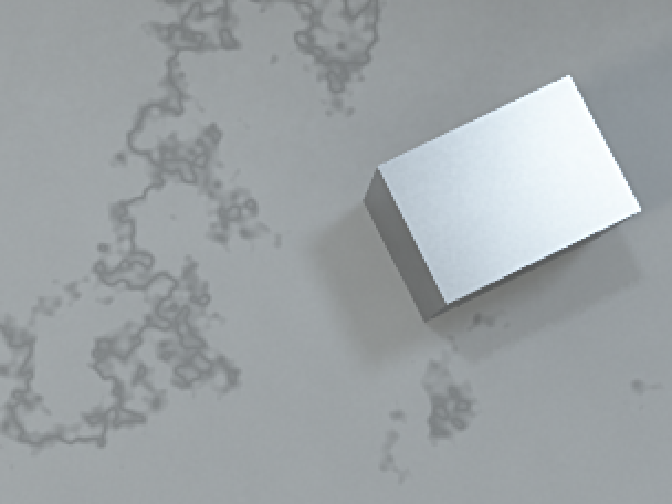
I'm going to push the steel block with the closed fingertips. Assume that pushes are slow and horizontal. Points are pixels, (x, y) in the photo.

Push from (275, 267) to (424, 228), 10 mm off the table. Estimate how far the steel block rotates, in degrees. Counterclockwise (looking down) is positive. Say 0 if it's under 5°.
0
